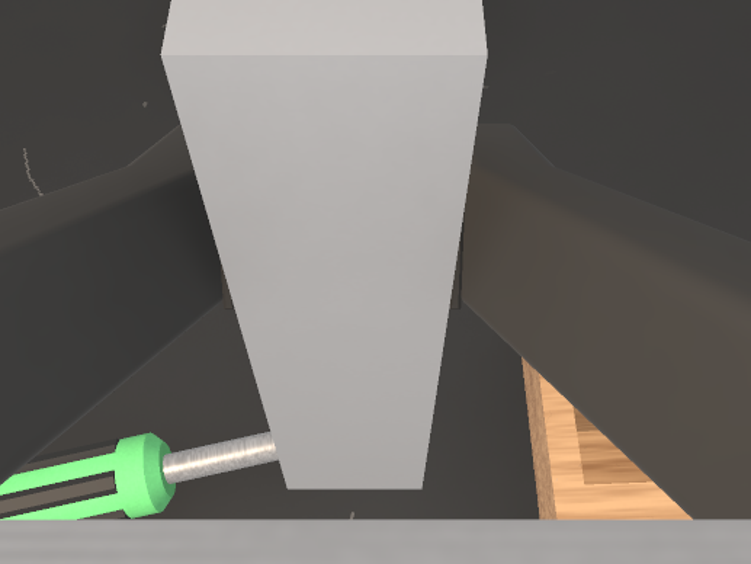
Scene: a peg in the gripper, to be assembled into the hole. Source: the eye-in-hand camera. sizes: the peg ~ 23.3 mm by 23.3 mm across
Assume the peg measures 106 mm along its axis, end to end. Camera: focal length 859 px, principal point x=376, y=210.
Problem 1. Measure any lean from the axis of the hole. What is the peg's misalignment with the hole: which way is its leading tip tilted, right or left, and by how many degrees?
Left, 6.5 degrees
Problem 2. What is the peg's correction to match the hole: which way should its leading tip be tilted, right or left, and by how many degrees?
Right, 6.5 degrees
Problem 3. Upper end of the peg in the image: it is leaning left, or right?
right
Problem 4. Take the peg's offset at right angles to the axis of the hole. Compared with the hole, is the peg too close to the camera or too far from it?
Too close
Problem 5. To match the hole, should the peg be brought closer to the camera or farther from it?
Farther
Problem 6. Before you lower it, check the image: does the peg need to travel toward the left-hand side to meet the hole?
No
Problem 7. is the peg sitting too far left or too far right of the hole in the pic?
too far left
